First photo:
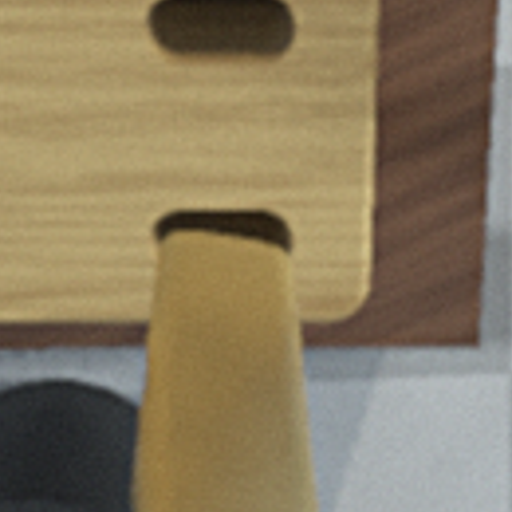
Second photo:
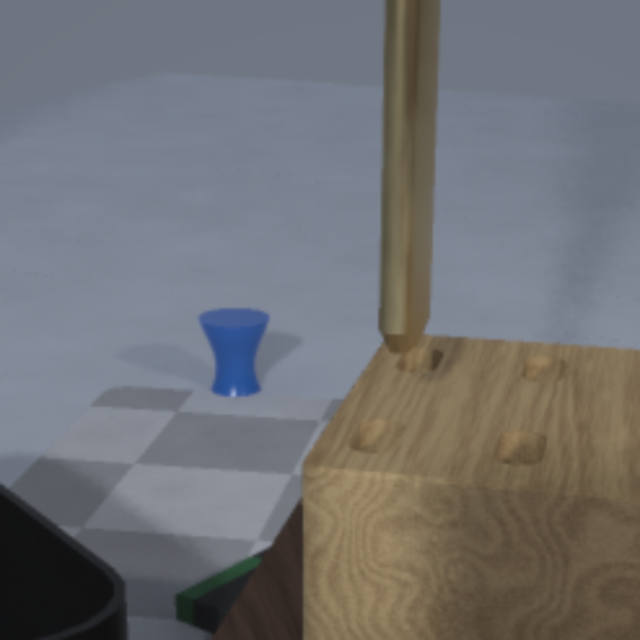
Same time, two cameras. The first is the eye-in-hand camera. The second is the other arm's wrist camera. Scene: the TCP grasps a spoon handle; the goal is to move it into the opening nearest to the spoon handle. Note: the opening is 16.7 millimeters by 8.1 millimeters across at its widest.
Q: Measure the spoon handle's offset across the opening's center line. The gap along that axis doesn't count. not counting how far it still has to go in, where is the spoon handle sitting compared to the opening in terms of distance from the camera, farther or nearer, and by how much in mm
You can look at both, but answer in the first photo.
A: nearer, 4.4 mm

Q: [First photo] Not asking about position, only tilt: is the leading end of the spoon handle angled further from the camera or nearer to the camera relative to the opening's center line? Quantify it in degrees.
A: 0 deg

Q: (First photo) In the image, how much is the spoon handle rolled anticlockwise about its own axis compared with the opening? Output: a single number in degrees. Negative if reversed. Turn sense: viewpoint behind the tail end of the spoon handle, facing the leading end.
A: -10
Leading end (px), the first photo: [224, 251]
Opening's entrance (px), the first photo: [221, 242]
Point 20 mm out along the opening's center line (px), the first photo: [221, 303]
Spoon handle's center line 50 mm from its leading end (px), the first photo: [225, 453]
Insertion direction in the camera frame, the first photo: [-0.01, -0.40, 0.92]
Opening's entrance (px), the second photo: [377, 435]
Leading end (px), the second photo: [404, 346]
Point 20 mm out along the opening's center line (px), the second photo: [378, 321]
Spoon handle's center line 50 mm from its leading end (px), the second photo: [412, 25]
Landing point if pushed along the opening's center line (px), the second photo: [402, 438]
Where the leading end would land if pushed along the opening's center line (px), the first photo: [224, 206]

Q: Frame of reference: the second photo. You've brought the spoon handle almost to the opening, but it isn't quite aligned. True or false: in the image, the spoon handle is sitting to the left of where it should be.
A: False

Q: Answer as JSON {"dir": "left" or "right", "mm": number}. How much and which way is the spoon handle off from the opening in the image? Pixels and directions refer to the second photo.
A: {"dir": "right", "mm": 4.2}

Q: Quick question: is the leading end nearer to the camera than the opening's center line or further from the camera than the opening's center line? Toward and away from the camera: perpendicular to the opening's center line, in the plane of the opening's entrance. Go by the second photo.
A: Nearer

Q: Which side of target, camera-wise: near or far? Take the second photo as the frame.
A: Near.
